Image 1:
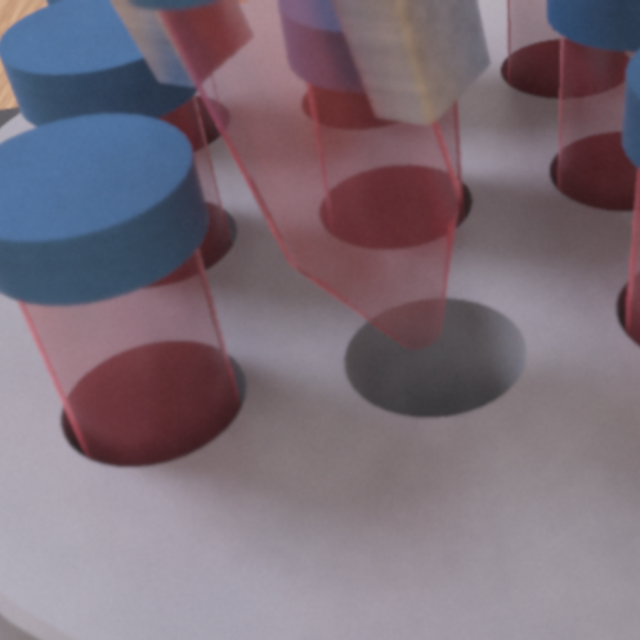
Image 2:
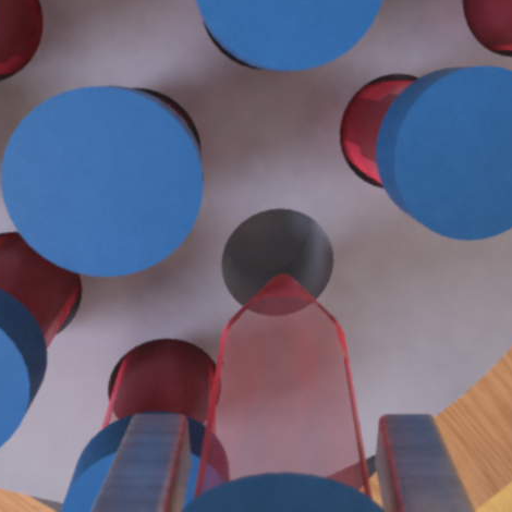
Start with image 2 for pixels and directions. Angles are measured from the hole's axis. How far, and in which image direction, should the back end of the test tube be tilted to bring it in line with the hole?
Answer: 11° to the right
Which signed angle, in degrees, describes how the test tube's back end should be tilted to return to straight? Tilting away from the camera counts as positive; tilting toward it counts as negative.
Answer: -8°
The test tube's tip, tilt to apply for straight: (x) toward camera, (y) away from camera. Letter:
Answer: y
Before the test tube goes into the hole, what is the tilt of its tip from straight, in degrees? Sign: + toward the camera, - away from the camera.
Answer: +8°
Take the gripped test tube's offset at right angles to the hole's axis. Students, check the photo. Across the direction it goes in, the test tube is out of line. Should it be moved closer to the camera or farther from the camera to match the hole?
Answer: Closer
